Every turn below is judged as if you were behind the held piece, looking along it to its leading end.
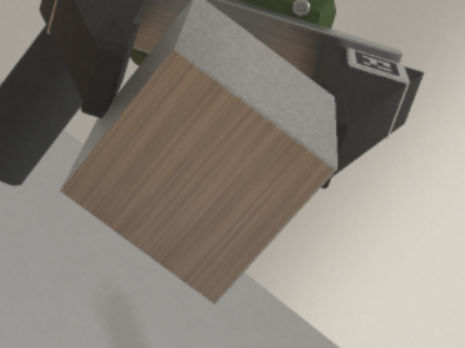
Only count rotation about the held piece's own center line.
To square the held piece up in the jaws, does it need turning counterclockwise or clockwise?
clockwise
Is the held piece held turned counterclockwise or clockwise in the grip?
counterclockwise
